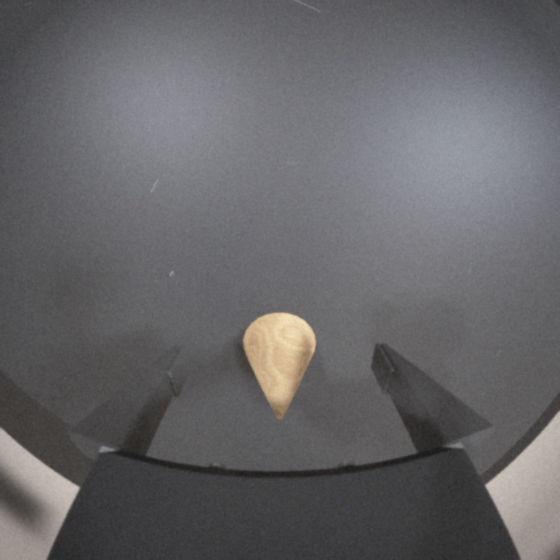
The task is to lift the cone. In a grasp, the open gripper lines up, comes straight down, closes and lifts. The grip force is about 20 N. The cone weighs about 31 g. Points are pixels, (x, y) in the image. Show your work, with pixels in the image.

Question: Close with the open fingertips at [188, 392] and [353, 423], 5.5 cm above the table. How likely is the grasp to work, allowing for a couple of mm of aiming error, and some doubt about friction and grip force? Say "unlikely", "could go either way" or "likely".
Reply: Way in: clear.
The fingers overlap it by 0.6 cm from their tips.
They only catch its edge, so the first finger pushes it aside.
Answer: unlikely
